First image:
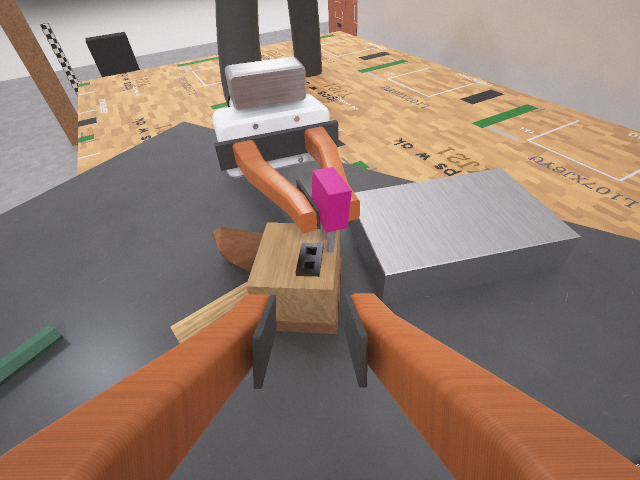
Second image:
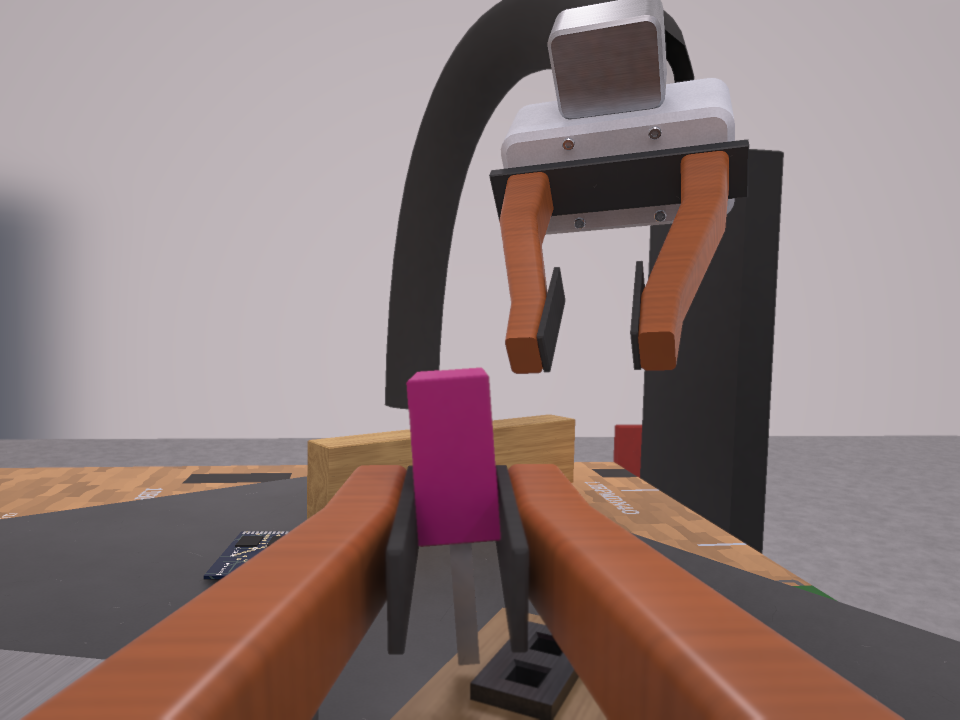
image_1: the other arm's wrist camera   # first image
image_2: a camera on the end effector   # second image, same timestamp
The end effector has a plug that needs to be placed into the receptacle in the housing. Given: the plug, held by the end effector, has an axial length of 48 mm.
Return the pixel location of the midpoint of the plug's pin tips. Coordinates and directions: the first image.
[326, 244]
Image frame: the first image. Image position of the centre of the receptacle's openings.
[309, 257]
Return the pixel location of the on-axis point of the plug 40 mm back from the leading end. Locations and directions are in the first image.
[330, 192]
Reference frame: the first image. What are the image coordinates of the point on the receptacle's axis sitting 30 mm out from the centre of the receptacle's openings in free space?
[305, 220]
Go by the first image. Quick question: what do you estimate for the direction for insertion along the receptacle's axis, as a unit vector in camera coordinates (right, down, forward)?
[0.06, 0.73, 0.68]
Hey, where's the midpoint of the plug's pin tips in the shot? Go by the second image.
[468, 643]
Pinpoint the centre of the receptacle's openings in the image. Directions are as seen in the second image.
[537, 657]
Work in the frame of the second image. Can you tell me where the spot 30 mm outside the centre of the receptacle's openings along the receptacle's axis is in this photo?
[542, 496]
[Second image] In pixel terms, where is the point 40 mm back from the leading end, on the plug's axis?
[452, 419]
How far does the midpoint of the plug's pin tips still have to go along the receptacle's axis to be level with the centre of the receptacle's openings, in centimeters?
0.39 cm
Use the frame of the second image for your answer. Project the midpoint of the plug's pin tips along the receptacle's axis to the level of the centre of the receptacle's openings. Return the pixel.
[467, 665]
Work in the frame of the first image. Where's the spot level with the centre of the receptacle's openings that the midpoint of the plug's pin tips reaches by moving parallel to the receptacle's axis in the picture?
[326, 248]
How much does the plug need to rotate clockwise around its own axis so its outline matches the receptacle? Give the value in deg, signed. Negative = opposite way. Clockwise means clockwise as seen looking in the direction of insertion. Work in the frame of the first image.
26.5
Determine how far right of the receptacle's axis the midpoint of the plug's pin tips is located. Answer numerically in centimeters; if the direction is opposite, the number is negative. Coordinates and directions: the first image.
1.13
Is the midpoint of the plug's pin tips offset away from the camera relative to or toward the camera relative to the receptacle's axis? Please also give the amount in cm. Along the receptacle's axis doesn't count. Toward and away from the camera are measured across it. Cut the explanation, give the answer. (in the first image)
away, 0.64 cm
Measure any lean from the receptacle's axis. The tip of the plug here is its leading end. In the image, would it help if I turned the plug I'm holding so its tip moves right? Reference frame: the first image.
Yes
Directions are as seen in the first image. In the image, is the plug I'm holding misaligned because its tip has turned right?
No
